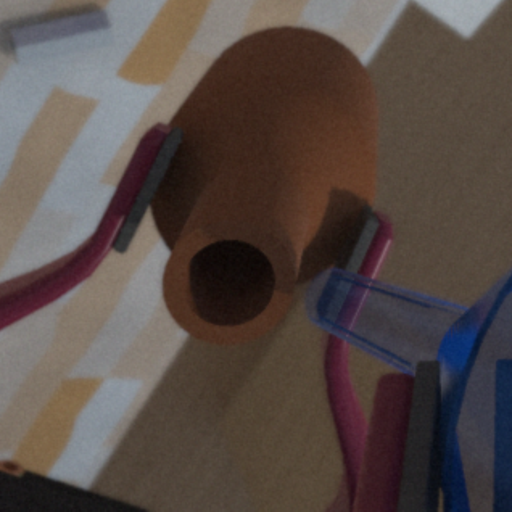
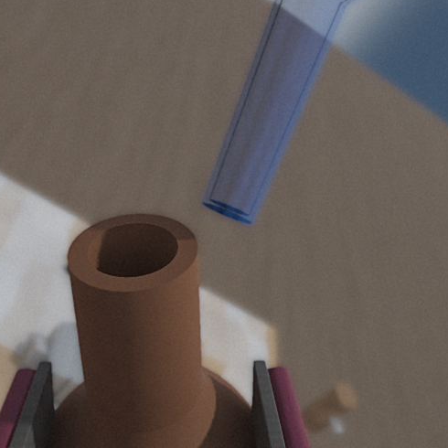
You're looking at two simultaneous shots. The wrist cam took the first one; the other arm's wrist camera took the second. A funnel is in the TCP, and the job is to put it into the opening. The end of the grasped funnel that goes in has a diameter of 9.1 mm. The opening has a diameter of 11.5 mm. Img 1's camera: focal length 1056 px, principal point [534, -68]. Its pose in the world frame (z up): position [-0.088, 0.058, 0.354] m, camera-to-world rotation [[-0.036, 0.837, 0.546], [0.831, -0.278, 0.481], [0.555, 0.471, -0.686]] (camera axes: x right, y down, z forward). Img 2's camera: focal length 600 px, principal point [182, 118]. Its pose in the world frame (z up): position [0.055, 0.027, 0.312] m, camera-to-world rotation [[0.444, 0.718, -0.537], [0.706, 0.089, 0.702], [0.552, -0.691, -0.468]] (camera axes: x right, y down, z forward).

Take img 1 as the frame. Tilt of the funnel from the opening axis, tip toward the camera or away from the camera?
Away
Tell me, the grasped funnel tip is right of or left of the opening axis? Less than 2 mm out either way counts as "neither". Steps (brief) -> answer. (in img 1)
Tip at [330, 297], opening at [229, 283]
Gap along the axis ≈ 2.1 mm
Pushed straight in, it lands at [331, 290]
Its miss has a component of 101.1 px right
Scale that way ≈ 7.91 px/mm
Offset = 101.1 / 7.91 = 12.8 mm
So: Right
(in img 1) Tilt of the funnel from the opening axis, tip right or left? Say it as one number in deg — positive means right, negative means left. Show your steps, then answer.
Tip at [330, 297]
30 mm back along its center line: [467, 355]
If it were straight, that would be at [314, 429]
The difference has a component of 137.8 px right
At about 9.73 px/mm, that's 137.8 / 9.73 = 14.2 mm
Its back end leans asin(14.2 / 30) = 28° that way, so its tip points left
So: -28
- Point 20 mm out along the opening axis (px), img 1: [202, 360]
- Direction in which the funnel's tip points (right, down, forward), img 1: [-0.63, 0.07, 0.77]
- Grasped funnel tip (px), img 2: [226, 213]
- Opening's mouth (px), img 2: [132, 248]
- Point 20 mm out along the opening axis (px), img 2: [120, 101]
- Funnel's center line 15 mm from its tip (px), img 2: [269, 106]
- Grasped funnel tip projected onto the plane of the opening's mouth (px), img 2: [226, 226]
